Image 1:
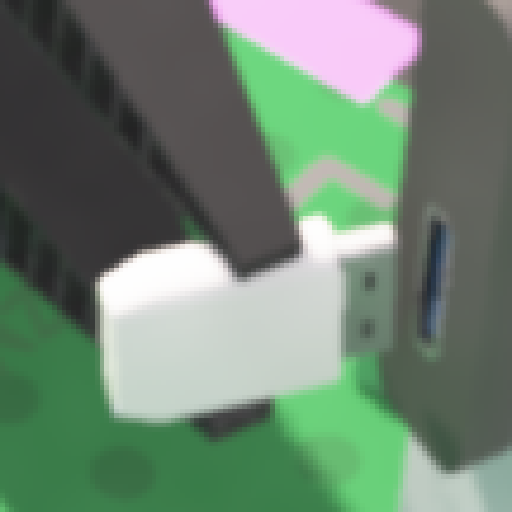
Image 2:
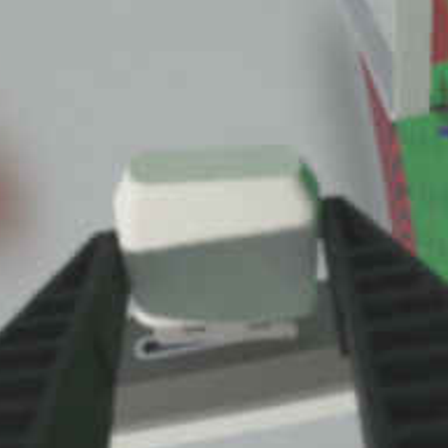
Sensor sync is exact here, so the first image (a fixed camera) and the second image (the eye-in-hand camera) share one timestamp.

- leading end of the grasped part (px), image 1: (392, 287)
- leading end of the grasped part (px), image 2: (228, 332)
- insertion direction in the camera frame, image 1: [0.89, -0.28, 0.37]
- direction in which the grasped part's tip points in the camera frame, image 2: [0.05, 0.67, 0.74]
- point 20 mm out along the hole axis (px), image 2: (188, 247)
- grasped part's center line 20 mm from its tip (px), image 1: (252, 318)
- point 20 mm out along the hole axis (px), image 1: (307, 333)

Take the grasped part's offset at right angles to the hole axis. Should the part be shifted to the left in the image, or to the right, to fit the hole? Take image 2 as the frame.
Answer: It should be shifted to the left.

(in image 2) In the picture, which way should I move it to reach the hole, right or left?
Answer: left
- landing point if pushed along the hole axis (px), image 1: (412, 279)

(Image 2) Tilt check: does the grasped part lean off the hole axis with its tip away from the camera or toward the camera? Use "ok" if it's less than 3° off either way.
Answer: away

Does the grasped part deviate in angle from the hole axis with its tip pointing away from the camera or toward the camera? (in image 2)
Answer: away
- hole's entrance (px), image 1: (432, 283)
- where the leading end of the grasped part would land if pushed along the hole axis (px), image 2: (231, 346)

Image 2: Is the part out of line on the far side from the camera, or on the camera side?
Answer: On the camera side, 4.7 mm.

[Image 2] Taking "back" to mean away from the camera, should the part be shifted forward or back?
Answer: back

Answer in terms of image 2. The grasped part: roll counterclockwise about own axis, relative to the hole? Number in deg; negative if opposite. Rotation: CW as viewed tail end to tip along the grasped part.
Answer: -4.7
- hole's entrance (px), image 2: (209, 335)
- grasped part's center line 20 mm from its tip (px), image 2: (222, 257)
